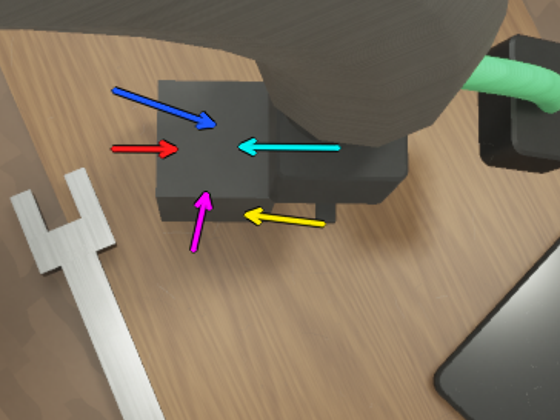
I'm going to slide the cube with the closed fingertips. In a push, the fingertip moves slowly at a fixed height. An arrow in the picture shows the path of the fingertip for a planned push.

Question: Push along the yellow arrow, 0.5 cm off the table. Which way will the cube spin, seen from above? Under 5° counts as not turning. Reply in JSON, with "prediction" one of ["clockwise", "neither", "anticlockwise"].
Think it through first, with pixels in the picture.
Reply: The push goes from (322, 224) to (247, 214).
In the picture, it goes mostly left.
The center of mass is at (215, 155). Projected to the push's height, it's at (215, 168).
The push's line passes below the center of mass.
Pushing left, below the center of mass, turns it clockwise.
Answer: {"prediction": "clockwise"}
